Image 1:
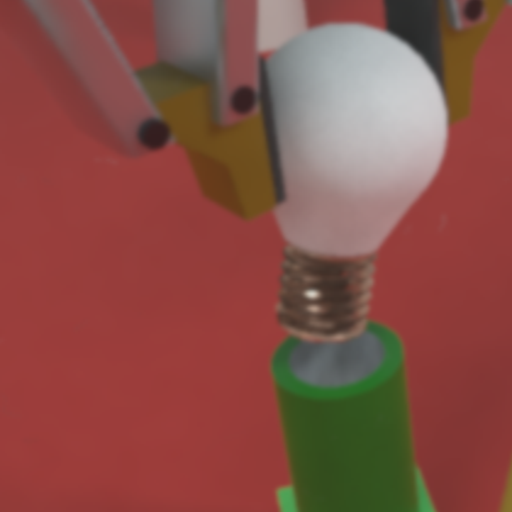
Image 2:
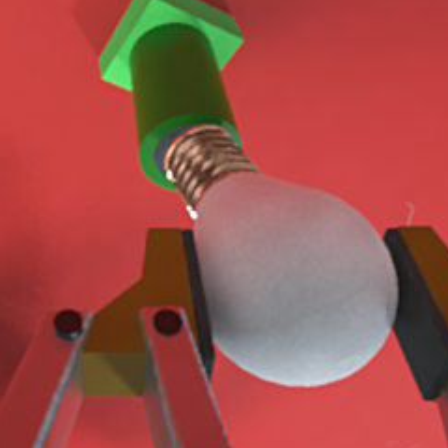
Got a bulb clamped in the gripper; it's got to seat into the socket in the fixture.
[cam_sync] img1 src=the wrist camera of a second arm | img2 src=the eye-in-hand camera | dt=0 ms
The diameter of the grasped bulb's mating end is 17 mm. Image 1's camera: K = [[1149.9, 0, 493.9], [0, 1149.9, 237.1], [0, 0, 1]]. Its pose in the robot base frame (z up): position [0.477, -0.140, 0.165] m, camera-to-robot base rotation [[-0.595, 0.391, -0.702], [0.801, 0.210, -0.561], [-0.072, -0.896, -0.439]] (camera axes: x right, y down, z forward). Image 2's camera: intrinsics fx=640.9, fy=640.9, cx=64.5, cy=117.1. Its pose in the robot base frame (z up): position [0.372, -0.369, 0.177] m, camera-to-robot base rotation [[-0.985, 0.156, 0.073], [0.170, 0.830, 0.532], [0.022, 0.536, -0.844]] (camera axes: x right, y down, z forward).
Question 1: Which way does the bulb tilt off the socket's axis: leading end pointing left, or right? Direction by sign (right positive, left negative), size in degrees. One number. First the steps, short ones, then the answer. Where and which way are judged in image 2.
Leading end at (196, 152)
50 mm back along its center line: (329, 338)
If it were straight, that would be at (239, 352)
The difference has a component of 92.6 px right
At about 6.28 px/mm, that's 92.6 / 6.28 = 14.7 mm
Its back end leans asin(14.7 / 50) = 17° that way, so its leading end points left
Answer: -17

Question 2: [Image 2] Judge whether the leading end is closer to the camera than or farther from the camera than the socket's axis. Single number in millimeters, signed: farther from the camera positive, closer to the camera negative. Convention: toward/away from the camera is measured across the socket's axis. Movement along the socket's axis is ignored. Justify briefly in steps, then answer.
Image 2: leading end at (196, 152), socket at (190, 154)
Image 1: leading end at (320, 324), socket at (337, 356)
Let g be the gap along the axis, d the offset away from image 2's camera, and s the offset to the right in image 2
s ≈ 1.5 mm
In image 2 it looks -0.2 mm out along the axis: 0.67 g + 0.75 d - 0.01 s = -0.2
In image 1 it looks 6.1 mm out along the axis: 0.8 g - 0.4 d + 0.44 s = 6.1
Solving: g = 4.6 mm, d = -4.4 mm
Answer: -4.4

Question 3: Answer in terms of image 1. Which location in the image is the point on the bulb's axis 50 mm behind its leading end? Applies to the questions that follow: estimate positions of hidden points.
(355, 56)

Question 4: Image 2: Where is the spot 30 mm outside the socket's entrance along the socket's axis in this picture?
(210, 254)

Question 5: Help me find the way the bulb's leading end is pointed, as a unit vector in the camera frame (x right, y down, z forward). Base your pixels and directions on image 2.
[-0.28, -0.57, 0.77]

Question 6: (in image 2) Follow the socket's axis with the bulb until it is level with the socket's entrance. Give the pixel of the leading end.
(194, 139)

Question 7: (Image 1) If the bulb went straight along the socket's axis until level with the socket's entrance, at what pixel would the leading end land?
(323, 345)

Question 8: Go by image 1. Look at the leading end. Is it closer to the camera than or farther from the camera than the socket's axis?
Farther

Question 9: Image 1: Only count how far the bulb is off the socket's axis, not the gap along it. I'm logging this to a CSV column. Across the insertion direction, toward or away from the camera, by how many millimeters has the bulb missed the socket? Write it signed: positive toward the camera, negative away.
-4.1
